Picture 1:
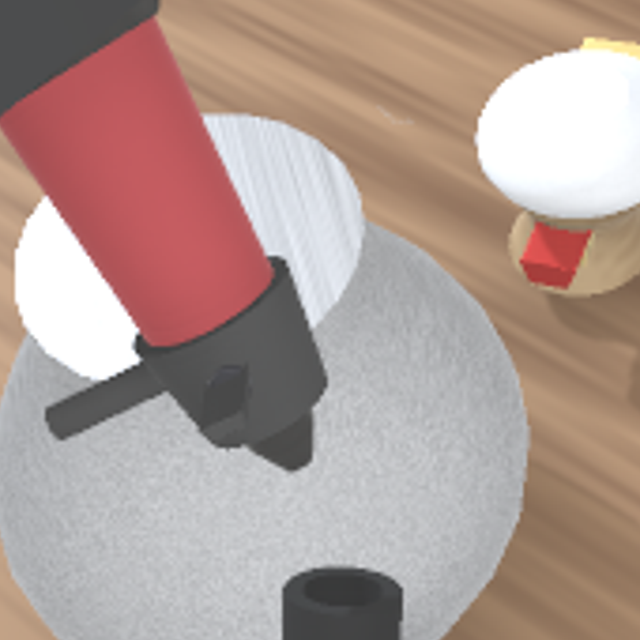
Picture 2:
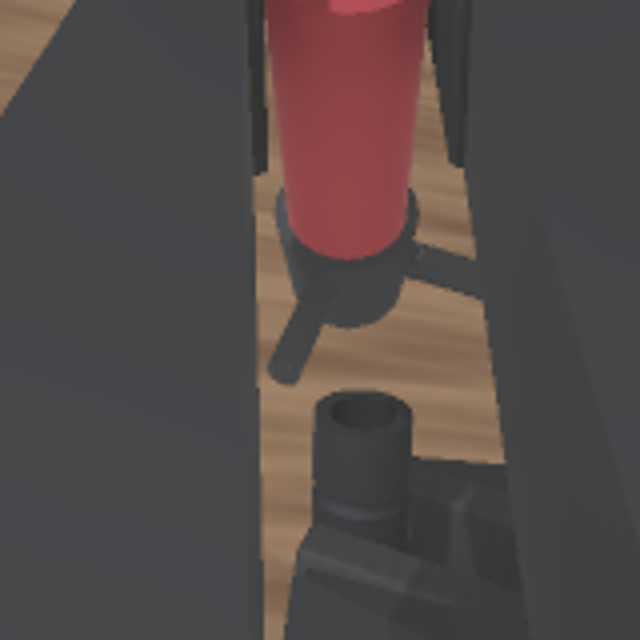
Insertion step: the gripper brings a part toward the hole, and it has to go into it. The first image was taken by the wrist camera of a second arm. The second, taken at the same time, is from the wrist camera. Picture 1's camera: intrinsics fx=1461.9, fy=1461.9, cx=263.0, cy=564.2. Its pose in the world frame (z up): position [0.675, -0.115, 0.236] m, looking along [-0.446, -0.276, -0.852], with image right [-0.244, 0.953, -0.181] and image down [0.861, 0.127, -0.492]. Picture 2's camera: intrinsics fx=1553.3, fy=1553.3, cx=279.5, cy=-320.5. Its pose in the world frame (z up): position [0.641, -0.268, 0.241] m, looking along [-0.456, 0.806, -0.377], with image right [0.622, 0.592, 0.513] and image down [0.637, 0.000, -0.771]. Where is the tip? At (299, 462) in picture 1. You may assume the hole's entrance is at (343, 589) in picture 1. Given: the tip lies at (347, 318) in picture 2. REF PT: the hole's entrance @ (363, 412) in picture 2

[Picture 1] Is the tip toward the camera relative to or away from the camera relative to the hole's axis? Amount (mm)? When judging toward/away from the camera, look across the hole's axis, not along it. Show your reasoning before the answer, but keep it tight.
Picture 1: tip at (299, 462), hole at (343, 589)
Picture 2: tip at (347, 318), hole at (363, 412)
Let g be the gap along the axis, d the offset away from picture 1's camera, and s the offset to the right in picture 1
s ≈ -3.8 mm
In picture 1 it looks 9.9 mm out along the axis: 0.91 g + 0.41 d + 0.01 s = 9.9
In picture 2 it looks -1.7 mm across the axis (right is positive): -0.95 d + 0.3 s = -1.7
Solving: g = 10.7 mm, d = 0.6 mm
=> away, 0.6 mm
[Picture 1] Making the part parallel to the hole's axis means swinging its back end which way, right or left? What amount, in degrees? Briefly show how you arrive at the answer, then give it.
Tip at (299, 462)
30 mm back along its center line: (103, 119)
If it were straight, that would be at (307, 60)
The difference has a component of 199.5 px left
At about 14.25 px/mm, that's 199.5 / 14.25 = 14.0 mm
Its back end leans asin(14.0 / 30) = 28° that way, so its tip points right
=> right, 28°
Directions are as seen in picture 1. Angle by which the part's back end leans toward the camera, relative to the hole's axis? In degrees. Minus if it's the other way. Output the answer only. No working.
9
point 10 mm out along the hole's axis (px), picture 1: (347, 473)
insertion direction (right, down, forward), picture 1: [-0.01, 0.92, 0.39]
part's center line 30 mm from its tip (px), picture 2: (346, 86)
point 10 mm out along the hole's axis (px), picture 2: (364, 310)
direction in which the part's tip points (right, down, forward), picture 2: [0.02, 0.87, 0.50]
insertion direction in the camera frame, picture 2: [-0.02, 1.00, 0.01]
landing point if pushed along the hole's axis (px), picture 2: (345, 428)
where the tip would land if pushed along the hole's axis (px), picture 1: (296, 585)
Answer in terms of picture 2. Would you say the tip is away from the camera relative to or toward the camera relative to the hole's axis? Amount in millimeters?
toward, 3.4 mm
